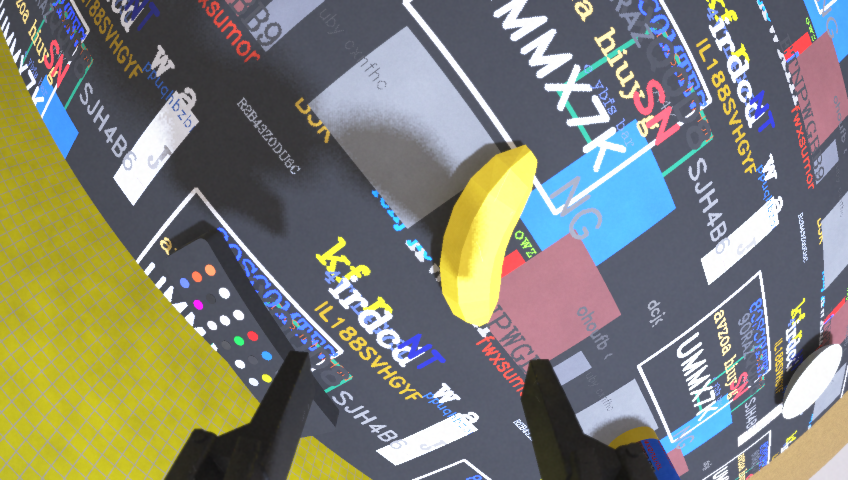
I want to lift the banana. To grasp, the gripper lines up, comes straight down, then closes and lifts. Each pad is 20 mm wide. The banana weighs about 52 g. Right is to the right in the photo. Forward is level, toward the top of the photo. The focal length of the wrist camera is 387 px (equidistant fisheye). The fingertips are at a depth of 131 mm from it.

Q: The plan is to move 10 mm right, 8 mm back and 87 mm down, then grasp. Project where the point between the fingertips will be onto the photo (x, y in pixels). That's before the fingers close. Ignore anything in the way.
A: [439, 286]

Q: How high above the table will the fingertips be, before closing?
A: 5 mm

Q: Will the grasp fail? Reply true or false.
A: false
